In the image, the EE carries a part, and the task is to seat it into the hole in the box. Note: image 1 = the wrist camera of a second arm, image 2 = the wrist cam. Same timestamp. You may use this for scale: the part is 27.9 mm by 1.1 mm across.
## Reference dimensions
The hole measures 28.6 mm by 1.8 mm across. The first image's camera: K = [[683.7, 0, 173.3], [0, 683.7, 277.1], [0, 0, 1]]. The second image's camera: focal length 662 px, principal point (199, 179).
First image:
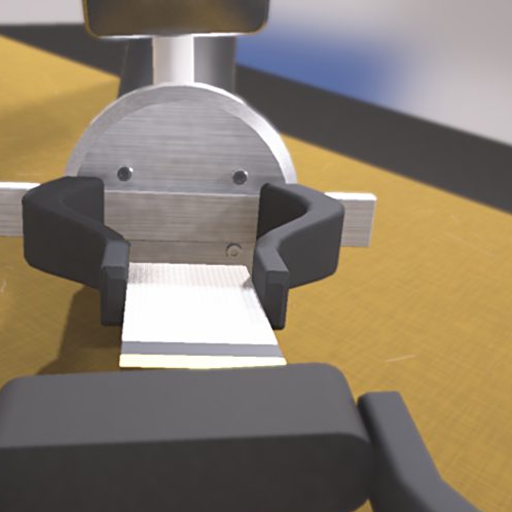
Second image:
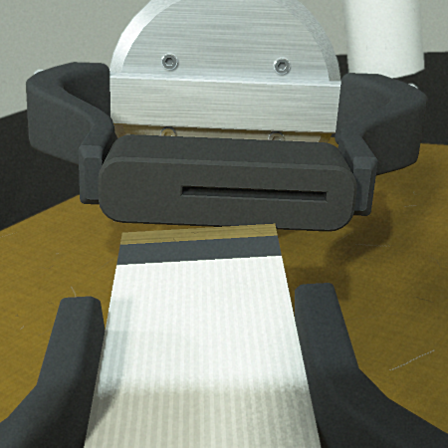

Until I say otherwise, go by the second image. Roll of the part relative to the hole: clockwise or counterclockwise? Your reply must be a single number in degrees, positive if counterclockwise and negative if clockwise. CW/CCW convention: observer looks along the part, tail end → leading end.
6
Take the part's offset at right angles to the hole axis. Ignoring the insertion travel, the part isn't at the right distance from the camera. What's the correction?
Bring it closer to the camera.
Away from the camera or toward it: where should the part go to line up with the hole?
Toward it
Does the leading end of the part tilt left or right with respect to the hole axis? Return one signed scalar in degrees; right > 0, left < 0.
-2
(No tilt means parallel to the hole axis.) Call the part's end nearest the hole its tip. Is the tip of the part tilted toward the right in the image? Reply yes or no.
no
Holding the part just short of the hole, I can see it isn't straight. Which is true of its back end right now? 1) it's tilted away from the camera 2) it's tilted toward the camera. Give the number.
1
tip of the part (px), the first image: (204, 370)
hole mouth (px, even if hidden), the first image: (135, 403)
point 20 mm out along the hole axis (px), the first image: (141, 333)
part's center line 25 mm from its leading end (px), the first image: (195, 312)
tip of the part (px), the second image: (198, 230)
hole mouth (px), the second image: (254, 194)
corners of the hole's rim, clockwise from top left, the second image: (182, 186), (327, 193), (326, 201), (182, 195)
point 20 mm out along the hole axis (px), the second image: (260, 237)
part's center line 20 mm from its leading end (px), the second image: (199, 298)
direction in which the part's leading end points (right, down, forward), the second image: [-0.01, -0.46, 0.89]
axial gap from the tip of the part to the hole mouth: 12.0 mm
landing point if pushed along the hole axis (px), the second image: (200, 205)
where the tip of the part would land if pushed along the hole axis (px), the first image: (207, 416)
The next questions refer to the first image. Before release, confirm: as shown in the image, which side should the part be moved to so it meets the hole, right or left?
Left
